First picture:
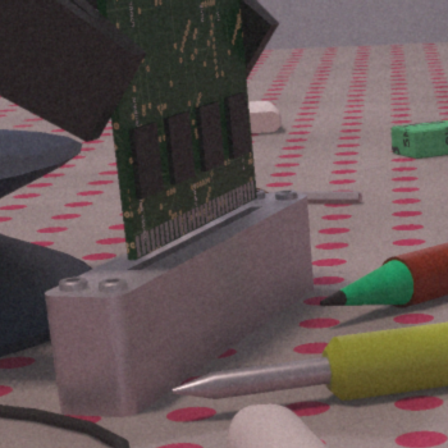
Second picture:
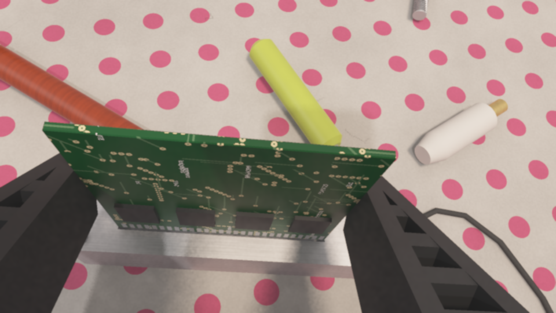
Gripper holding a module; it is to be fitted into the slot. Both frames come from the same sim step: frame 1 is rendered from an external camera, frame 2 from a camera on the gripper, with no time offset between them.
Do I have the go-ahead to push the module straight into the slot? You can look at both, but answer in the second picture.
Yes. It's lined up and straight, so slide it straight in.
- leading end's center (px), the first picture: [198, 227]
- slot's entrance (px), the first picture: [200, 235]
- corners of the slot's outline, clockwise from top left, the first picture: [126, 269], [250, 206], [262, 206], [140, 270]
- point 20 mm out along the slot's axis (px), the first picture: [190, 127]
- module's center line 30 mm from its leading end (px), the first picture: [181, 62]
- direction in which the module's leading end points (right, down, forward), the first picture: [0.04, 0.93, 0.35]
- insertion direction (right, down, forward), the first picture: [0.04, 0.94, 0.35]
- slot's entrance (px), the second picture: [223, 231]
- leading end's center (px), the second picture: [223, 230]
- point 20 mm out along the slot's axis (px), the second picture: [224, 210]
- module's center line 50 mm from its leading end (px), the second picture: [225, 159]
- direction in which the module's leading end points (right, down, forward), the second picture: [-0.12, 0.41, 0.91]
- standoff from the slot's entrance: 1.6 mm
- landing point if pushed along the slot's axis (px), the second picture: [223, 232]
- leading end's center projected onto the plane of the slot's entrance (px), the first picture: [199, 235]
